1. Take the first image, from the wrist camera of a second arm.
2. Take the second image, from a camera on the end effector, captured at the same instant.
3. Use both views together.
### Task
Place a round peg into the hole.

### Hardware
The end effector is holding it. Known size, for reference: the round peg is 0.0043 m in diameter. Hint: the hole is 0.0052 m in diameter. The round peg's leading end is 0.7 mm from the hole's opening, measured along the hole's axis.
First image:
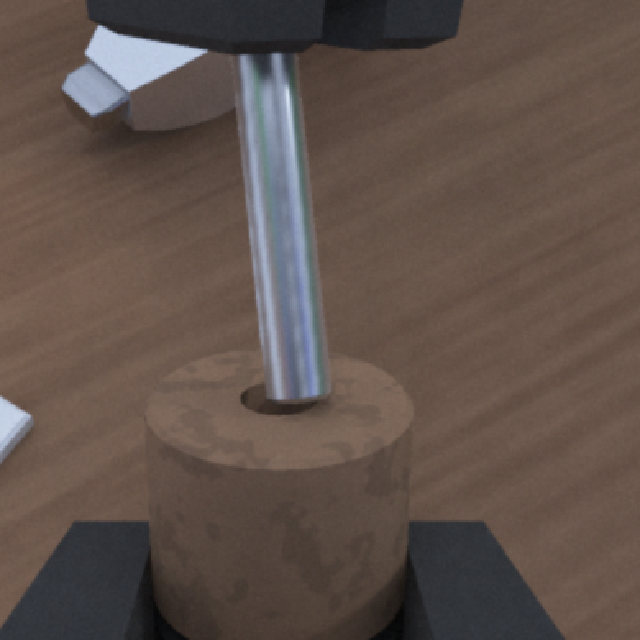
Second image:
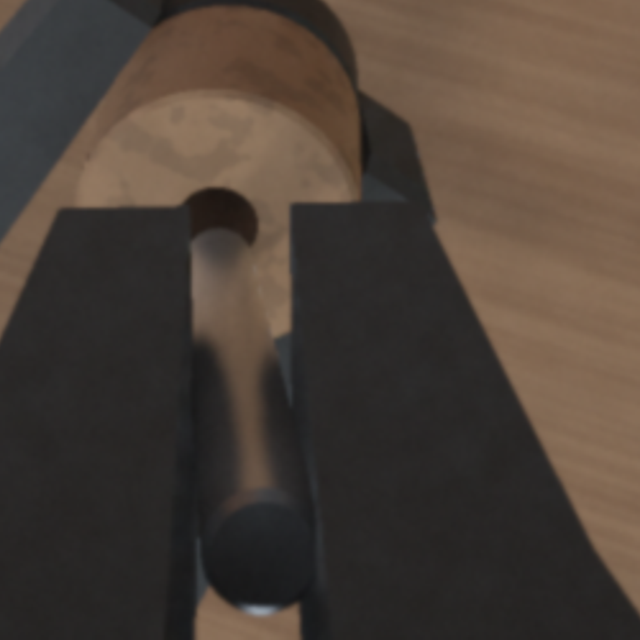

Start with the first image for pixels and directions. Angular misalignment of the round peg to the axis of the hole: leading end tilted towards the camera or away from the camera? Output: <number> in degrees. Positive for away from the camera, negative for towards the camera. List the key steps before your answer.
If it were straight, the round peg would be seen about 64° from end-on
It's seen about 82° from end-on
Its rear end leans 82 - 64 = 18° away from the camera, so its leading end points towards the camera
Answer: -18
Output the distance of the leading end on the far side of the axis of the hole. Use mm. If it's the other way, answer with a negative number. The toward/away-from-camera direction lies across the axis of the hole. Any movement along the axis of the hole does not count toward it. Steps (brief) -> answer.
The first image: leading end at [299, 399], hole at [278, 397]
The second image: leading end at [218, 261], hole at [217, 224]
Let g be the gap along the axis, d the offset away from the first image's camera, and s the offset to the right in the first image
s ≈ 1.4 mm
In the first image it looks -0.1 mm out along the axis: 0.9 g + 0.44 d = -0.1
In the second image it looks 2.2 mm out along the axis: 0.48 g - 0.77 d + 0.42 s = 2.2
Solving: g = 0.7 mm, d = -1.7 mm
Answer: -1.7
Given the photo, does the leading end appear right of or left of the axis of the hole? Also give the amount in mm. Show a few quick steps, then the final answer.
Leading end at [299, 399], hole at [278, 397]
Gap along the axis ≈ 0.7 mm
Pushed straight in, it lands at [299, 409]
Its miss has a component of 20.9 px right
Scale that way ≈ 15.14 px/mm
Offset = 20.9 / 15.14 = 1.4 mm
Answer: Right, 1.4 mm
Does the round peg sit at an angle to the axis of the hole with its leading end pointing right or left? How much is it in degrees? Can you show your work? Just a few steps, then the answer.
Leading end at [299, 399]
20 mm back along its center line: [267, 91]
If it were straight, that would be at [302, 92]
The difference has a component of 34.9 px left
At about 16.22 px/mm, that's 34.9 / 16.22 = 2.2 mm
Its rear end leans asin(2.2 / 20) = 6° that way, so its leading end points right
Answer: Right, 6°
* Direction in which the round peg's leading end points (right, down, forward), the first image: [0.10, 0.99, 0.04]
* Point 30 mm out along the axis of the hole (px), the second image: [172, 539]
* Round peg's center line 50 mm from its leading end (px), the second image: [262, 550]
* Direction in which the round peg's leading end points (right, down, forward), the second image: [-0.05, 0.02, 1.00]
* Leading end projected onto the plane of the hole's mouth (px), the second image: [219, 255]
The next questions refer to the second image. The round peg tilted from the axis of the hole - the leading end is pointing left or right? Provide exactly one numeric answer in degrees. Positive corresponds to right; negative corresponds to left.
-3
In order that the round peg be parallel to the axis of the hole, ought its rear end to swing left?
Yes
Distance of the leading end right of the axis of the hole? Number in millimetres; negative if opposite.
0.4
